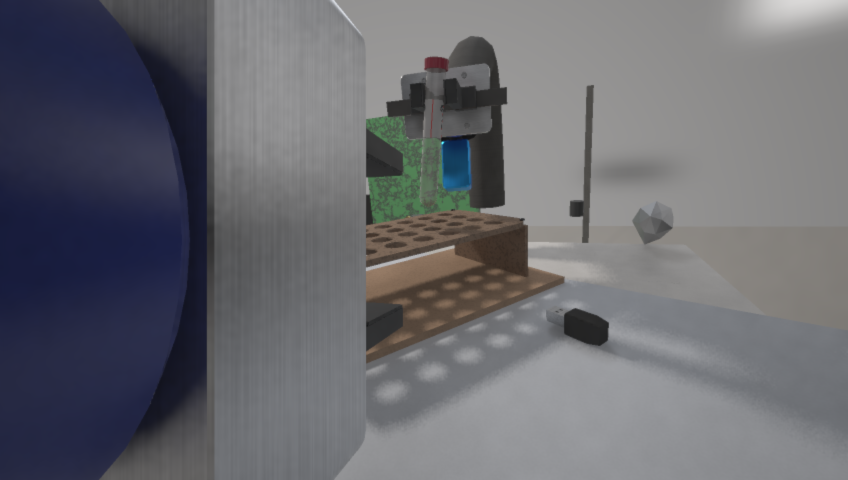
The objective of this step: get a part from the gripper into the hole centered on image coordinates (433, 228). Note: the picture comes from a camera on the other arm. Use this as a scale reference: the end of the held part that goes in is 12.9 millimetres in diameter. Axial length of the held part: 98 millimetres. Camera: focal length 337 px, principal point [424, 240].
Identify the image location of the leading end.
[427, 206]
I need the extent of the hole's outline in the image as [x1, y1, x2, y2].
[423, 226, 442, 230]
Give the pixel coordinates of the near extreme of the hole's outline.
[433, 230]
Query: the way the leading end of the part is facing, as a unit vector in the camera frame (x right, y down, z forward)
[-0.06, 0.96, 0.27]
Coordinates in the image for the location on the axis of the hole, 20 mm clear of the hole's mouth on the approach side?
[430, 201]
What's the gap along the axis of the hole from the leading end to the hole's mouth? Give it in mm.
15.3 mm
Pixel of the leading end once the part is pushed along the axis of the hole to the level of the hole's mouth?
[429, 226]
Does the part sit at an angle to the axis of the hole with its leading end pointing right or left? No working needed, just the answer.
left
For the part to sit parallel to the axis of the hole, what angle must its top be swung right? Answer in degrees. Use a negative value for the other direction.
-8
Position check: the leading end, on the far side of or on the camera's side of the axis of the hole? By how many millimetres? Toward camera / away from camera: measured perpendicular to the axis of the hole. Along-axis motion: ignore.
Unclear from this view: probably between 2.0 mm to the camera's side and 13.0 mm to the far side. I'd look again from closer, or from another side.
